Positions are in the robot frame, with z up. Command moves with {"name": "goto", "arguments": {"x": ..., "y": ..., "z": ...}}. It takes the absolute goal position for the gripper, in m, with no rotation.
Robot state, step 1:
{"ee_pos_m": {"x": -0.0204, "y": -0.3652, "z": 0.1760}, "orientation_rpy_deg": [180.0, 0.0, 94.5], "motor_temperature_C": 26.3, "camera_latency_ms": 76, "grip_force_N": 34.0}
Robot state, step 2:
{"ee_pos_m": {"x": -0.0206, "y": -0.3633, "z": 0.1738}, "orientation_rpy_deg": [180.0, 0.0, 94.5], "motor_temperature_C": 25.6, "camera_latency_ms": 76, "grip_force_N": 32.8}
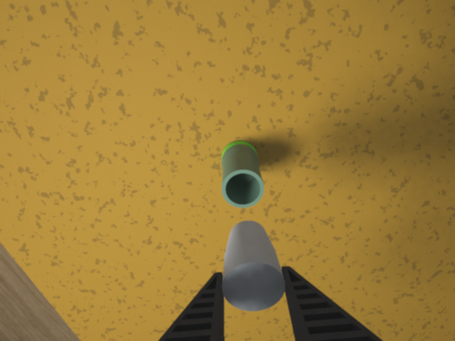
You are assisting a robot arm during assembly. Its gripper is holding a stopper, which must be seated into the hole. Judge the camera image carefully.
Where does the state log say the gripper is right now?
{"x": -0.0206, "y": -0.3633, "z": 0.1738}

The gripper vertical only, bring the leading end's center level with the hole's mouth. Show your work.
Now at {"x": -0.0206, "y": -0.3633, "z": 0.1738}
Move by {"x": 0.0000, "y": 0.0000, "z": -0.0635}
x: -0.0206 + 0.0000 = -0.0206
y: -0.3633 + 0.0000 = -0.3633
z: 0.1738 - 0.0635 = 0.1103
Answer: {"name": "goto", "arguments": {"x": -0.0206, "y": -0.3633, "z": 0.1103}}

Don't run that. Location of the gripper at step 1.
{"x": -0.0204, "y": -0.3652, "z": 0.1760}
